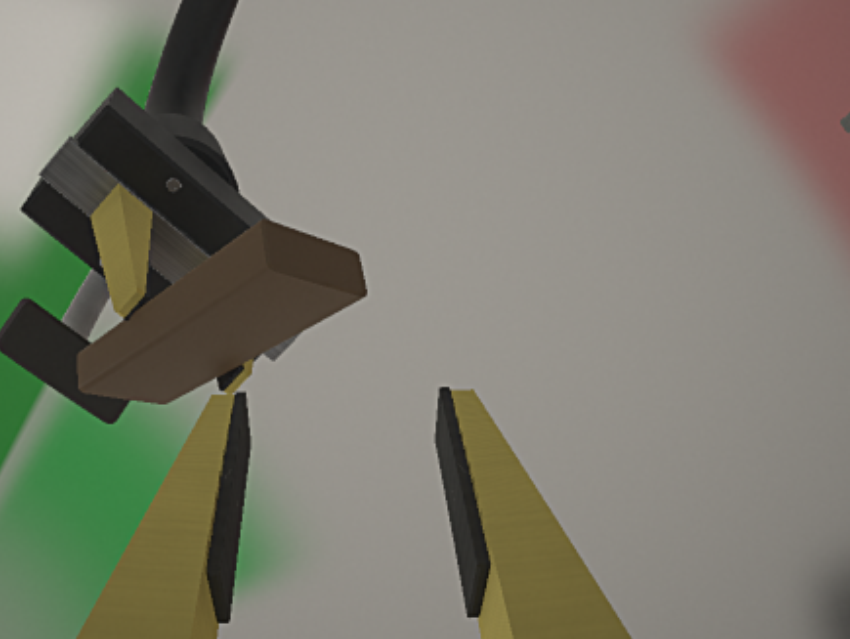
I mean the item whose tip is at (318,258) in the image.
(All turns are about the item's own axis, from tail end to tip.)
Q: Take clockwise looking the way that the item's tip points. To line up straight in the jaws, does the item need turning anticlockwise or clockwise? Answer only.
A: anticlockwise

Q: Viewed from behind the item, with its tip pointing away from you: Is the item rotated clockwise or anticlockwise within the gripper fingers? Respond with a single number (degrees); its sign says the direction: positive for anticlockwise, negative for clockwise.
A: -27

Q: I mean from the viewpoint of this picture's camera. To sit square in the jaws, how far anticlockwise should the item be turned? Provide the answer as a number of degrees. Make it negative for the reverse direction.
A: -27
